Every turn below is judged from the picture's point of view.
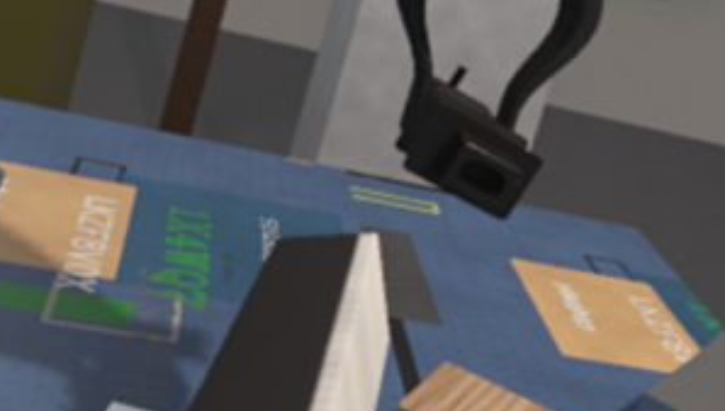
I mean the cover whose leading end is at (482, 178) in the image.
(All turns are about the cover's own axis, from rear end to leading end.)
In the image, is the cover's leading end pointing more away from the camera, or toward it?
toward
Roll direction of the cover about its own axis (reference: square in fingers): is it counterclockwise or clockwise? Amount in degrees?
16° clockwise
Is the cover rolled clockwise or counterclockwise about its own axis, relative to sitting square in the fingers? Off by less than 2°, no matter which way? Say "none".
clockwise
